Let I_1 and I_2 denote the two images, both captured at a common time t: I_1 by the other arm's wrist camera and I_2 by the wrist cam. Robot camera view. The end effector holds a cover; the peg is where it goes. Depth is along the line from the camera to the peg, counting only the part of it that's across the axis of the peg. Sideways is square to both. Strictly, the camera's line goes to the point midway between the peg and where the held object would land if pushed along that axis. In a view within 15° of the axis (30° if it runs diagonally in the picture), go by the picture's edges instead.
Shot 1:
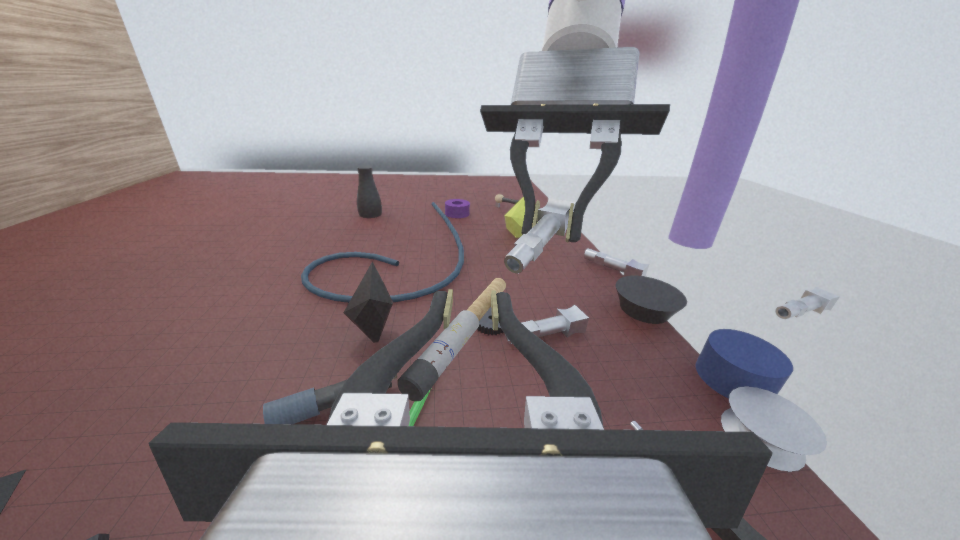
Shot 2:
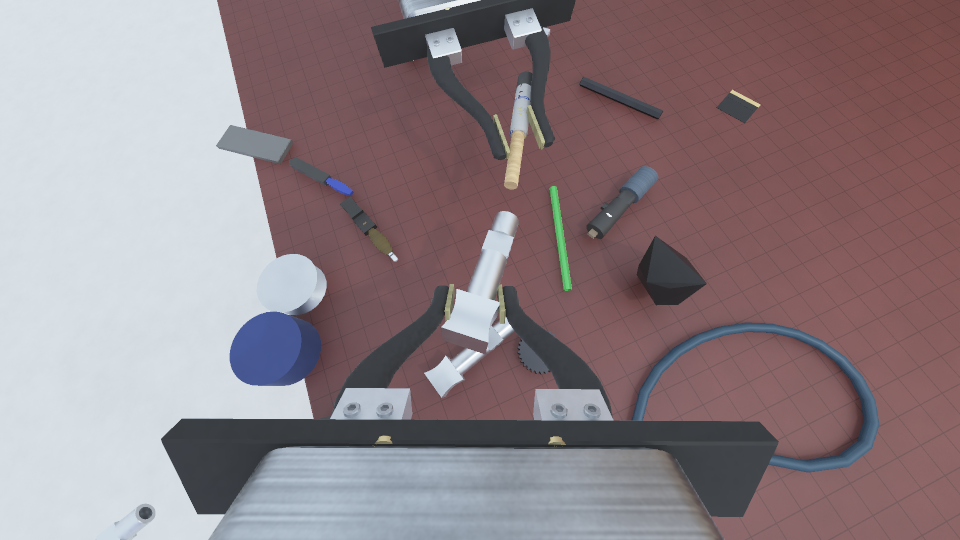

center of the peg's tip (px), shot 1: (499, 284)
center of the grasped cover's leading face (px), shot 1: (513, 264)
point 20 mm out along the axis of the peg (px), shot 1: (513, 267)
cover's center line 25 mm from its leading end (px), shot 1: (533, 241)
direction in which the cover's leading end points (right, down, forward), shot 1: [-0.56, 0.56, -0.62]
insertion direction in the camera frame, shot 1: [-0.44, 0.42, -0.80]
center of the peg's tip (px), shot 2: (510, 185)
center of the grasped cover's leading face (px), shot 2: (507, 219)
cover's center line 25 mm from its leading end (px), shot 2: (493, 258)
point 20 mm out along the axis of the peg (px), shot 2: (506, 218)
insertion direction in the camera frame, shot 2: [0.15, -0.93, 0.32]
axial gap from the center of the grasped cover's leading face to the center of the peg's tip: 21.0 mm
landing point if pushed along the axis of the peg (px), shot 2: (512, 184)
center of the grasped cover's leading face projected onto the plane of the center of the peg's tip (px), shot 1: (498, 281)
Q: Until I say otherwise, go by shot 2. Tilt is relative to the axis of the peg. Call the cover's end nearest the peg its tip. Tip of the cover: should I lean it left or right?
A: Left.
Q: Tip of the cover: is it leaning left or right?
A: Right.
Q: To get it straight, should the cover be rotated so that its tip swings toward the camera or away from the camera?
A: Toward the camera
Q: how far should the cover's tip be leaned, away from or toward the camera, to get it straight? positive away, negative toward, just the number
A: -12°
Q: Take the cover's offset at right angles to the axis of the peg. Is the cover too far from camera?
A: No
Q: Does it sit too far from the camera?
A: No.
